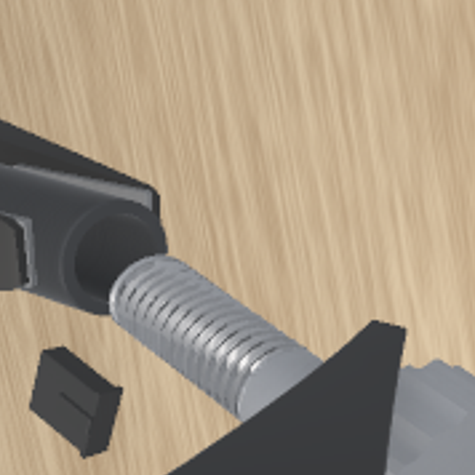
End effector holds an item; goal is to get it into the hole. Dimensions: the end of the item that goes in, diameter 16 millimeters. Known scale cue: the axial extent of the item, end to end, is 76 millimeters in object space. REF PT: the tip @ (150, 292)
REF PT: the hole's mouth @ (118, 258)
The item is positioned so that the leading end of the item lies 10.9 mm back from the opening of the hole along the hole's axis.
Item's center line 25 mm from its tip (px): (234, 355)
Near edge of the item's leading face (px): (116, 281)
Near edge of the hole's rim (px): (78, 245)
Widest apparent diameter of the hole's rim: 93 px
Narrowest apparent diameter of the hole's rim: 78 px
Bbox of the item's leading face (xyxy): [110, 256, 187, 327]
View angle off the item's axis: 42°
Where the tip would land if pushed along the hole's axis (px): (107, 278)

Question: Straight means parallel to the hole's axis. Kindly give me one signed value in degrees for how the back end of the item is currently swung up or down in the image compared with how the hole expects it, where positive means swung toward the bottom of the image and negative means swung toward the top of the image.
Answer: +13°

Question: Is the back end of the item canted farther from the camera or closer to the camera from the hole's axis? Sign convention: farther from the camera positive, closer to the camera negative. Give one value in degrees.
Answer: -4

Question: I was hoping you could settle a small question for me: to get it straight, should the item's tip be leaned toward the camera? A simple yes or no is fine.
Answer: Yes

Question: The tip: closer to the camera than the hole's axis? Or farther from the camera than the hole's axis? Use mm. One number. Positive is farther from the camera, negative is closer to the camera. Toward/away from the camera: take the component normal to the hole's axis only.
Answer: -1
